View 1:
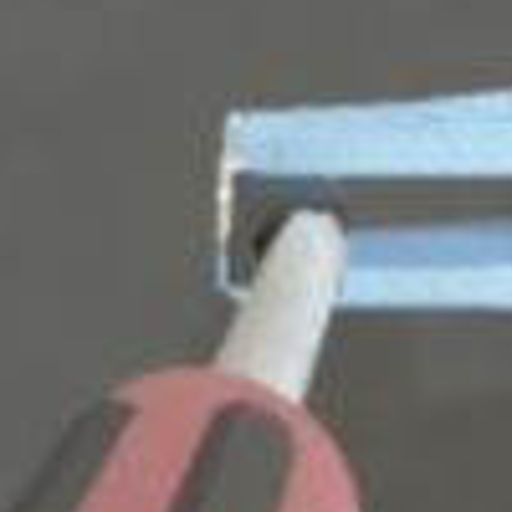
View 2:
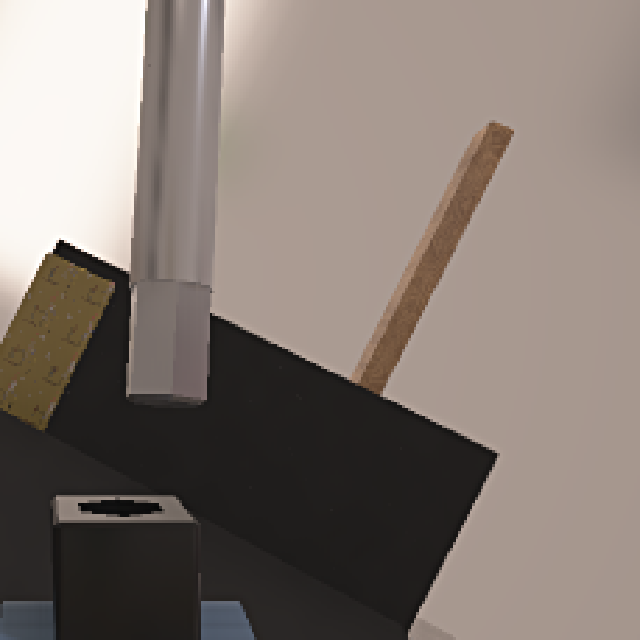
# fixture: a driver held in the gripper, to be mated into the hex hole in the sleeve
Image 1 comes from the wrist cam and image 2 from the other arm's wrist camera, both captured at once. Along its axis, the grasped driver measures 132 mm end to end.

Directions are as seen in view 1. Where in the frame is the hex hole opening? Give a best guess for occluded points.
[287, 245]
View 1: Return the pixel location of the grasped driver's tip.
[312, 241]
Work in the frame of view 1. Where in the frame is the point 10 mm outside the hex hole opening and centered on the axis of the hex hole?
[292, 276]
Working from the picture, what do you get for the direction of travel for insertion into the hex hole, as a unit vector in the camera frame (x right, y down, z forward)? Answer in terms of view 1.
[0.17, -0.21, 0.96]
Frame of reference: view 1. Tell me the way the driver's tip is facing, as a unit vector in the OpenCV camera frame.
[0.32, -0.11, 0.94]
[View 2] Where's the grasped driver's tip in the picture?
[164, 403]
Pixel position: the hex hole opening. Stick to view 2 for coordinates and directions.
[120, 507]
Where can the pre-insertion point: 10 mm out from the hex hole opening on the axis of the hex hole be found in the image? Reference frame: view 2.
[119, 391]
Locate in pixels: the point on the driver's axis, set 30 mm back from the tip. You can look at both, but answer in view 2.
[181, 78]
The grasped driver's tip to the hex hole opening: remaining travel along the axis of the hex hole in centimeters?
0.91 cm
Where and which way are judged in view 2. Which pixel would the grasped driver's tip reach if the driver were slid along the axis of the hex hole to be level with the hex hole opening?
[166, 511]
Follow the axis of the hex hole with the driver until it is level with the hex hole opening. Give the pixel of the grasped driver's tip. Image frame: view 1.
[307, 216]
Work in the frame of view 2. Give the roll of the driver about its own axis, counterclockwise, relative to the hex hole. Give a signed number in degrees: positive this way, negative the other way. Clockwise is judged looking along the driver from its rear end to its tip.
1
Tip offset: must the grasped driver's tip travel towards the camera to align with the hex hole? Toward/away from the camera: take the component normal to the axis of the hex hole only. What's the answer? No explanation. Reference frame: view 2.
no
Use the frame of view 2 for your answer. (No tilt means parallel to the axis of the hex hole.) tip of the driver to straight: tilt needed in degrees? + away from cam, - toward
+10°
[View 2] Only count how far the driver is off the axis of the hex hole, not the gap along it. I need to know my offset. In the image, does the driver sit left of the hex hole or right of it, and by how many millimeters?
Right of it, 3.9 mm
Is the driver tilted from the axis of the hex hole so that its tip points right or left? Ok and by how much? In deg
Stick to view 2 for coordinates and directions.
left, 4 degrees
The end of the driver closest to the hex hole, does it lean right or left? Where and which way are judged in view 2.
It leans left.
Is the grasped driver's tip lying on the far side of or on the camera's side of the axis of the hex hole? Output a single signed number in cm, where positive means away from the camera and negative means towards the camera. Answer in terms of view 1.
-0.31
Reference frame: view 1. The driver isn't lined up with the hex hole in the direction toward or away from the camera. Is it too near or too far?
Too near
